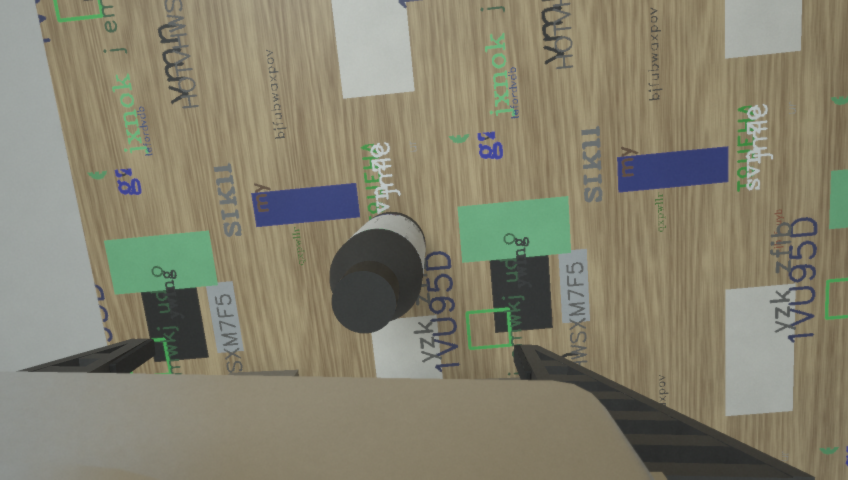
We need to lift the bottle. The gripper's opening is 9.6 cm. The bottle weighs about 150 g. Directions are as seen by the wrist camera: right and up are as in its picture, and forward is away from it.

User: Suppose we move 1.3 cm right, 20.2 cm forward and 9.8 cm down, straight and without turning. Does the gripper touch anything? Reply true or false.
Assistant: false

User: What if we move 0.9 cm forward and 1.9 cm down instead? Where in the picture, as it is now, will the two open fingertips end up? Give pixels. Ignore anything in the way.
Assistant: (173, 405) and (507, 411)

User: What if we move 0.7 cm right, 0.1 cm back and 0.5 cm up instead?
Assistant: (178, 328) and (538, 333)

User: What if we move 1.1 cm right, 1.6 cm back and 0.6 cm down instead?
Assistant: (164, 388) and (572, 395)
